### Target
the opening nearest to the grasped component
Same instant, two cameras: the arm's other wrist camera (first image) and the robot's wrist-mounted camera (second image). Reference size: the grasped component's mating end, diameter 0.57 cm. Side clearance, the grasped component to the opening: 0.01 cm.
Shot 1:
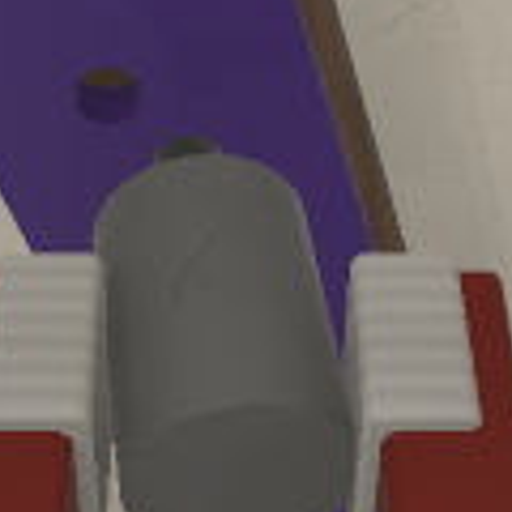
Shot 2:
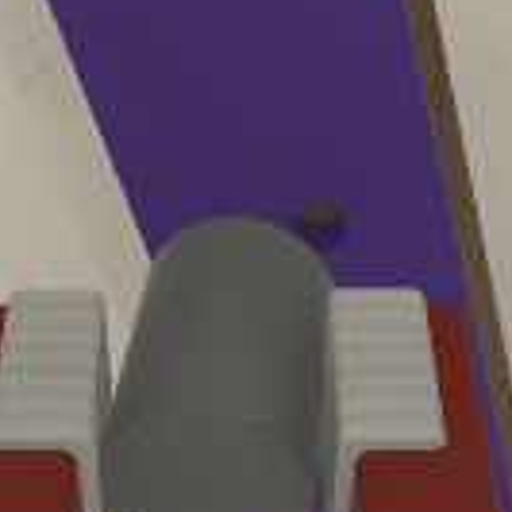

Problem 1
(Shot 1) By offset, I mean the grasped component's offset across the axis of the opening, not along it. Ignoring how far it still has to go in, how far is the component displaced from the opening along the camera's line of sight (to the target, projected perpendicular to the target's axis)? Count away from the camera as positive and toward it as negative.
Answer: +2 mm
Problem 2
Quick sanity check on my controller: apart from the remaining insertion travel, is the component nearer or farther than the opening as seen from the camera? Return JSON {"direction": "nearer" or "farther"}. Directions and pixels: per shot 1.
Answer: {"direction": "farther"}
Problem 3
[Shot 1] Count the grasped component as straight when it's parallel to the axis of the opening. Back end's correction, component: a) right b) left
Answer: b
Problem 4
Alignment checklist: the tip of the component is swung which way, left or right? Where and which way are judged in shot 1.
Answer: left
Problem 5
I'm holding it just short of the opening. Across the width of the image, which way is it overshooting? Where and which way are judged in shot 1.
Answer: To the right.
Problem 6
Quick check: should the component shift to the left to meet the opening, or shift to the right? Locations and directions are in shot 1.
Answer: It should shift to the left.
